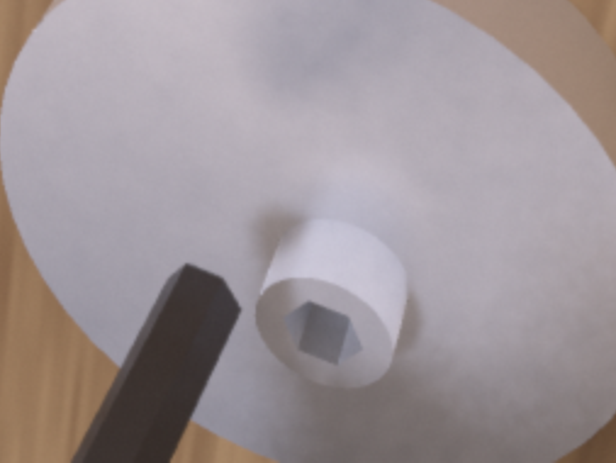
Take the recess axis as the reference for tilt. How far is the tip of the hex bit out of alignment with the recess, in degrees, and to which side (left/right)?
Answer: 4 degrees, right
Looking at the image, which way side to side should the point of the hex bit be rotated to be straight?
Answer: Left
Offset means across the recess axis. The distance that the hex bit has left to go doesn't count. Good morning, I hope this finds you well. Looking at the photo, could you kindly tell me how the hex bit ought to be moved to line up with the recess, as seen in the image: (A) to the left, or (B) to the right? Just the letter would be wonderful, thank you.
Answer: B
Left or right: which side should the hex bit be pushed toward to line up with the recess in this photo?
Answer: right
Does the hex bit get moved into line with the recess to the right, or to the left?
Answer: right
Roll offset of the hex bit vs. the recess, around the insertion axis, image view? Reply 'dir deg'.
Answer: ccw 5
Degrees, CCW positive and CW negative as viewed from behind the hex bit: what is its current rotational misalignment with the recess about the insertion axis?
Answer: 5°
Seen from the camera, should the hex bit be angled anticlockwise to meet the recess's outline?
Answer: No
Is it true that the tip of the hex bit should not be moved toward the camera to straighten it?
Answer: Yes
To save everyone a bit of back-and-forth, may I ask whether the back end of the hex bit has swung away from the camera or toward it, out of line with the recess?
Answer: Away
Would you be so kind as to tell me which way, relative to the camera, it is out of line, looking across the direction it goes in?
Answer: Toward the camera
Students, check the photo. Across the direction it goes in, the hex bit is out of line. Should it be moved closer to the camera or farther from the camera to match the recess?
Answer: Farther
